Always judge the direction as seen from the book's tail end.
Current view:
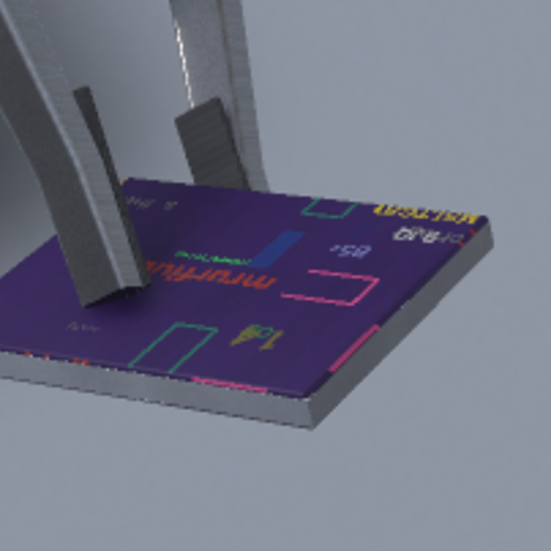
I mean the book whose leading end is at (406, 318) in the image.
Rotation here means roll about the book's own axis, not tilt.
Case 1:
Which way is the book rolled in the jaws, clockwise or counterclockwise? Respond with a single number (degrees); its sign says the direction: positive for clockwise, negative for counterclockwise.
28.7
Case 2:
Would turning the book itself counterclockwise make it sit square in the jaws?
yes
